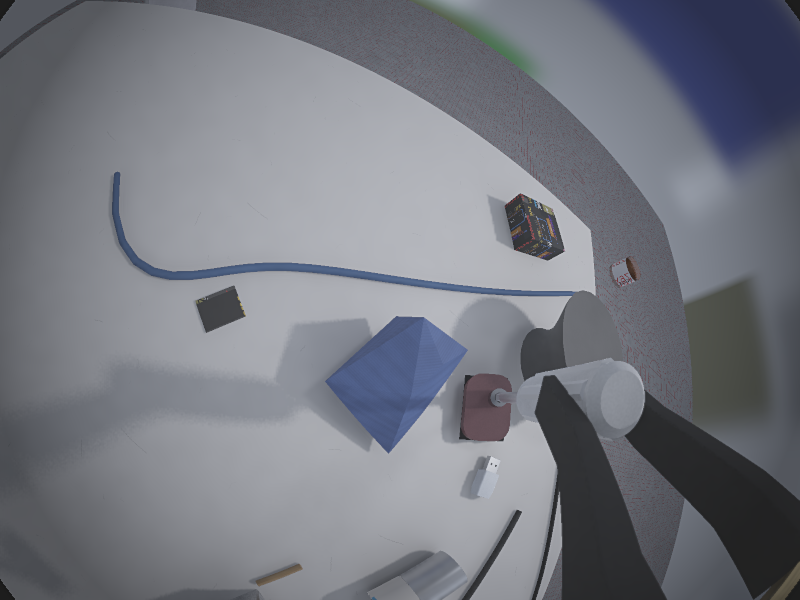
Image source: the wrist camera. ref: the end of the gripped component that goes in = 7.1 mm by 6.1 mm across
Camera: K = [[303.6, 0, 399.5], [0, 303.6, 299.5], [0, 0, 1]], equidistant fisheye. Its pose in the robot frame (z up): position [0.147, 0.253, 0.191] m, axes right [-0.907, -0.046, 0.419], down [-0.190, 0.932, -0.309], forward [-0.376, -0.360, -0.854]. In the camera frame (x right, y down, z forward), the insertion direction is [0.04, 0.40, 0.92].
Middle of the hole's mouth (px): (499, 397)
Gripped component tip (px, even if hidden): (500, 396)
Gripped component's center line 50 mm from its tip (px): (523, 398)
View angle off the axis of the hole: 17°
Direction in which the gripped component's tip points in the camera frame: [0.07, 0.29, 0.95]
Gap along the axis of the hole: 1.7 mm
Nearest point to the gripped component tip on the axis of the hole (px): (500, 397)
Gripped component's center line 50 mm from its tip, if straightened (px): (524, 387)
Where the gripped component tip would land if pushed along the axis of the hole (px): (499, 397)
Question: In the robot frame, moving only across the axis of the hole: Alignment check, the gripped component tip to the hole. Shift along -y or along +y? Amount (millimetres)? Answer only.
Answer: +y, 0.2 mm
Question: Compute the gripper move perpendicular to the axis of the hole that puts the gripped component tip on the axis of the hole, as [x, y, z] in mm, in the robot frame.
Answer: [0.0, 0.2, 0.0]
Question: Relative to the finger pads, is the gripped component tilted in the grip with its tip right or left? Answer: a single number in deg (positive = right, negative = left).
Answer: 3
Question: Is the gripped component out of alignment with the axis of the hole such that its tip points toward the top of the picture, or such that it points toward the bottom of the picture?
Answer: Up
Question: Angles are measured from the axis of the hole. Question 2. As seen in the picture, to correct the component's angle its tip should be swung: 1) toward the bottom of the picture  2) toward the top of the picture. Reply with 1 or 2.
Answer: 1
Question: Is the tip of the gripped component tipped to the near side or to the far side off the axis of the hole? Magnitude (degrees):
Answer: Far side, 3°
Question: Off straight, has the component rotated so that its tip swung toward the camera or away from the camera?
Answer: Away from the camera
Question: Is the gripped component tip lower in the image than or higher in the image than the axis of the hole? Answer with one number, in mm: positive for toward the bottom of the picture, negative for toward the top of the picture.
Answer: -0.2
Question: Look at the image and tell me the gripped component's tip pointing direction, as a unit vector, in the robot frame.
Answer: [-0.48, -0.08, -0.88]
